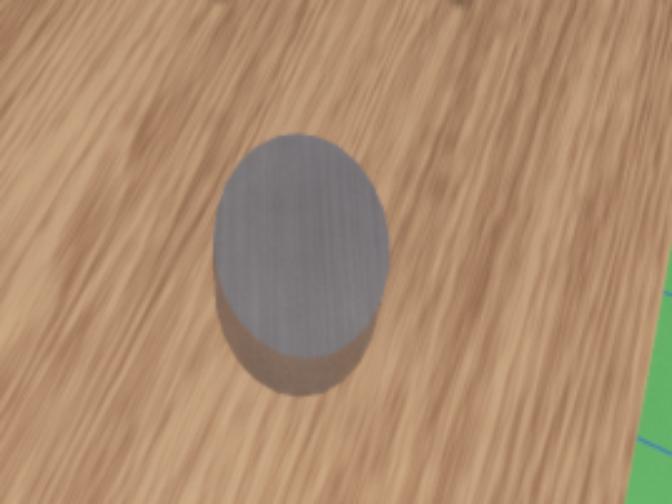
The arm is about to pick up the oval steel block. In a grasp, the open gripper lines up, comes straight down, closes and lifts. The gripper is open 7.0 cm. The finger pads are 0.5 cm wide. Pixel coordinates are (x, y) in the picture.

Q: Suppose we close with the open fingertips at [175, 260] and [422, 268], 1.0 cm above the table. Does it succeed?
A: Yes
